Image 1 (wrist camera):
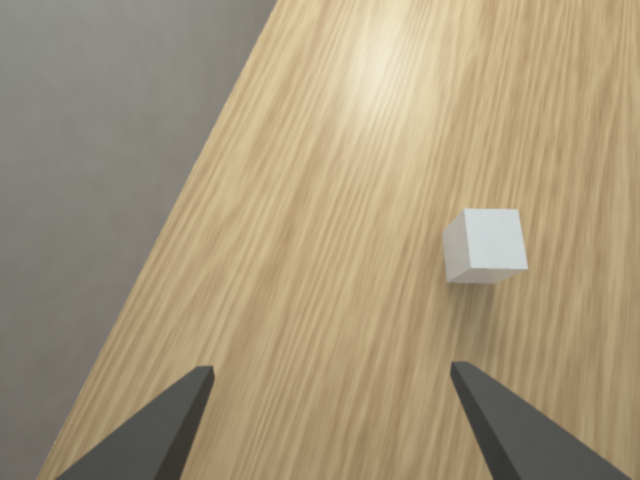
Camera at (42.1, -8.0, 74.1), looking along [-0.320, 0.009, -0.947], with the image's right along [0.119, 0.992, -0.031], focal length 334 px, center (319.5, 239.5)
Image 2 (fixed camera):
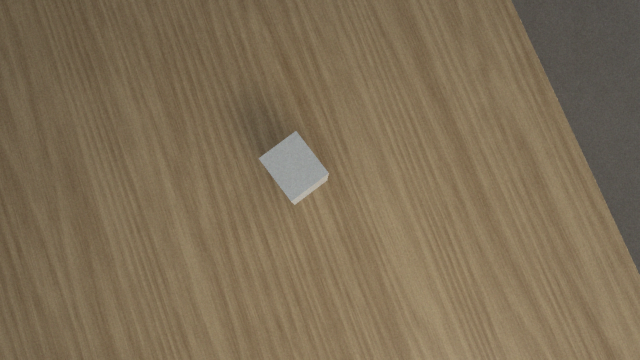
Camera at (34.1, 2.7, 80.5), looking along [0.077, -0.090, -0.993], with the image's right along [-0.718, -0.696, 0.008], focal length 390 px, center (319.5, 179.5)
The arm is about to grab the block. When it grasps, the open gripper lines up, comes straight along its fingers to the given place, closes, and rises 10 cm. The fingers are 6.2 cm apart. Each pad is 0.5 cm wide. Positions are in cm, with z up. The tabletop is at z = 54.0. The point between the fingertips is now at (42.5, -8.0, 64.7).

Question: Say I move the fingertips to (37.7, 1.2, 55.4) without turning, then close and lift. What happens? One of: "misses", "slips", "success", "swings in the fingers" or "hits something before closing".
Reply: success

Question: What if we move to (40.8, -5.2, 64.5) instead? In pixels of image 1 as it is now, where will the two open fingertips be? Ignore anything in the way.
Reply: (314, 297) and (533, 292)

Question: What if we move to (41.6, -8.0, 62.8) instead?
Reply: (232, 338) and (423, 334)
